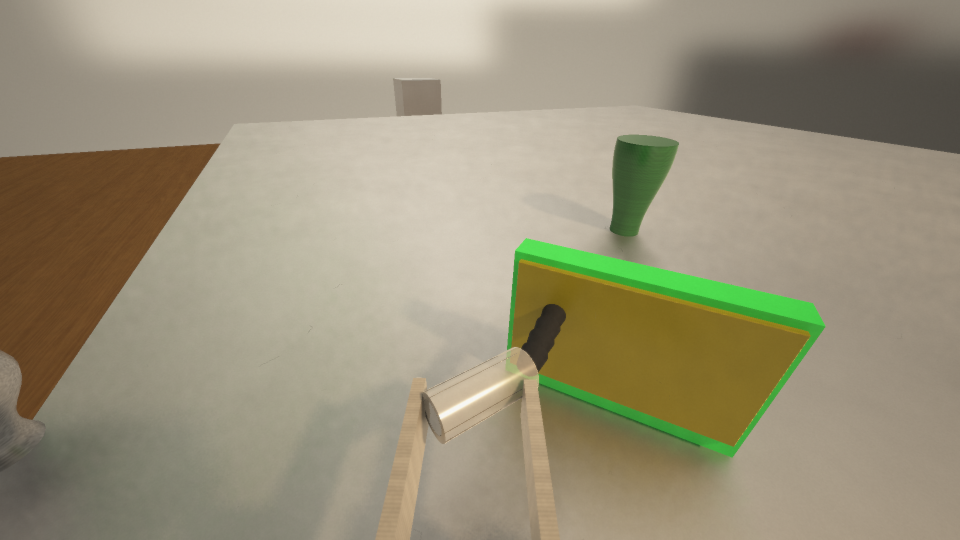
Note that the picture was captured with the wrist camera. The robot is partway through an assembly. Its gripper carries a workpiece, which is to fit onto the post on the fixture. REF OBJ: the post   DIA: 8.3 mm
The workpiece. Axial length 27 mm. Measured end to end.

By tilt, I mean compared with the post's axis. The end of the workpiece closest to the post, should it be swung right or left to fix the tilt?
It should be swung left.

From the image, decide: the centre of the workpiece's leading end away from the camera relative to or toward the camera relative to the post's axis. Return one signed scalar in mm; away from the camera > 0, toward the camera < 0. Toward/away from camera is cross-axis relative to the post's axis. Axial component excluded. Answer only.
-4

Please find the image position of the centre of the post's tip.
(527, 367)

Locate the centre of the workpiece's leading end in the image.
(524, 368)

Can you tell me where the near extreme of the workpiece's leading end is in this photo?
(529, 354)

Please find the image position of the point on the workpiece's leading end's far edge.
(519, 380)

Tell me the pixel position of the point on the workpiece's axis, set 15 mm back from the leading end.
(477, 393)

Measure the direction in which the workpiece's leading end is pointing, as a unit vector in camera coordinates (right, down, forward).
[0.83, -0.27, 0.49]

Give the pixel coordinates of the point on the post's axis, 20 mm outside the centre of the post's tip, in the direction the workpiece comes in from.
(498, 424)

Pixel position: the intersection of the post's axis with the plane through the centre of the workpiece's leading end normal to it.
(521, 378)

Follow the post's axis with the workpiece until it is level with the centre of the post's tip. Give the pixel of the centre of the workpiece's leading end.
(529, 357)

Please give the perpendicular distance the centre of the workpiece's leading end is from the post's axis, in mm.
4 mm
